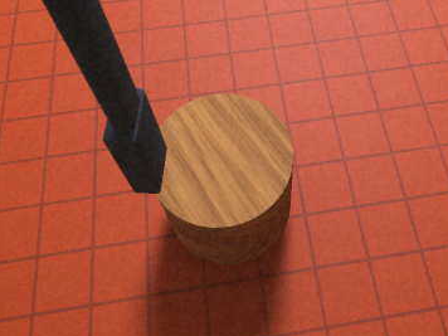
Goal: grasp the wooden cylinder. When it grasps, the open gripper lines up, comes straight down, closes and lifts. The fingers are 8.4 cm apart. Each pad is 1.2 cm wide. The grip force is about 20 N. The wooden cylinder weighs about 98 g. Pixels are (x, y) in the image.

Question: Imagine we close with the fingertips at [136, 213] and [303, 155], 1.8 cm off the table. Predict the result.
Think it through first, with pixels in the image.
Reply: Way in: clear.
The fingers overlap it by 3.8 cm from their tips.
Width at the pads: 6.0 cm
Once gripped, the pads press on it head-on.
Weight: about 98 g
Center of mass: [226, 181], 0.4 cm horizontally from the middle of where it's gripped
The pads can hold that.
Answer: It's held firmly, and lifts cleanly.
